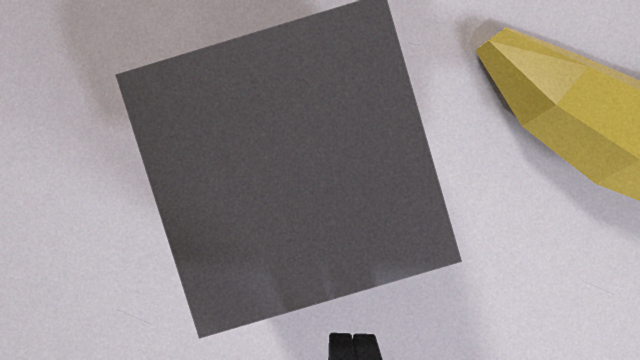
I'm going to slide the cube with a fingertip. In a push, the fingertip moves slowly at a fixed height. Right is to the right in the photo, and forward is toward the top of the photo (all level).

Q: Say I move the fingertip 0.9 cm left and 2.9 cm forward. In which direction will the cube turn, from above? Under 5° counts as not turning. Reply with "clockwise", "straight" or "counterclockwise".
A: straight

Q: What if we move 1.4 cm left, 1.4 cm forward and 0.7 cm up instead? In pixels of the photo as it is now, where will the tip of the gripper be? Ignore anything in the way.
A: (300, 303)

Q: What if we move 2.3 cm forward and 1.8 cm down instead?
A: (348, 249)
